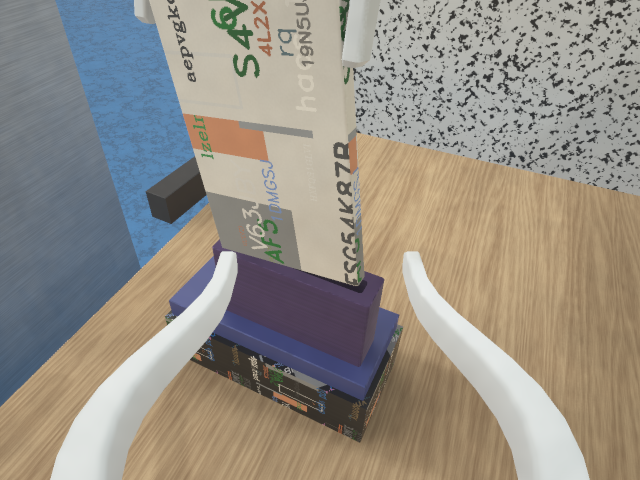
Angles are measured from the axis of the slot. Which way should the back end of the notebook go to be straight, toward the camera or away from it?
Toward the camera, by 4°.

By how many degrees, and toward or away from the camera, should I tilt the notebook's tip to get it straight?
4 degrees, away from the camera.

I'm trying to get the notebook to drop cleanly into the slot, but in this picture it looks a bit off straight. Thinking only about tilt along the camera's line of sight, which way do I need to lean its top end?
Toward the camera

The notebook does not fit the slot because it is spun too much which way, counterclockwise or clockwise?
clockwise

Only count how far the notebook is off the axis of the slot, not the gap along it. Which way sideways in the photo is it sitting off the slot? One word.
left

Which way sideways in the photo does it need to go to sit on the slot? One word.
right

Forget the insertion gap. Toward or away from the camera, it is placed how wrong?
Too much toward the camera

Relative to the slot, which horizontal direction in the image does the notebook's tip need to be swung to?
Left

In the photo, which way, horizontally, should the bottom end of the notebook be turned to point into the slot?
Left

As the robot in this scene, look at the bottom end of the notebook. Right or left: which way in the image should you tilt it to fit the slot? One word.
left
